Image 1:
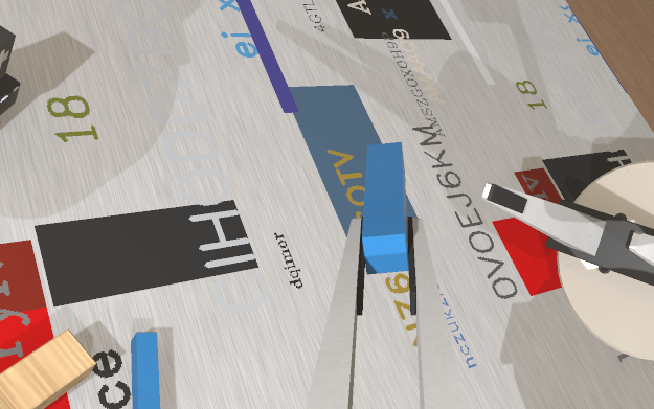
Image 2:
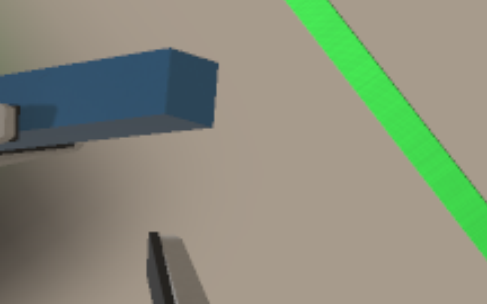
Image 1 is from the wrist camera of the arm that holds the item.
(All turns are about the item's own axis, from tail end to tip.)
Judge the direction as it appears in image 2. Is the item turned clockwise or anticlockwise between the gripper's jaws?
Clockwise
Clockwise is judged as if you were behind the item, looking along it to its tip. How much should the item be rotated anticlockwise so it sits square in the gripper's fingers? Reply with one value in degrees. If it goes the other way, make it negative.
-6.3
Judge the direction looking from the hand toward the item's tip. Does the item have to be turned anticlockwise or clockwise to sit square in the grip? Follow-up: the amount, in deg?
Clockwise, 6.3 degrees
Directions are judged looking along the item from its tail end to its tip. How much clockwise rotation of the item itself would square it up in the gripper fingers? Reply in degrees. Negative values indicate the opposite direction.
6.3
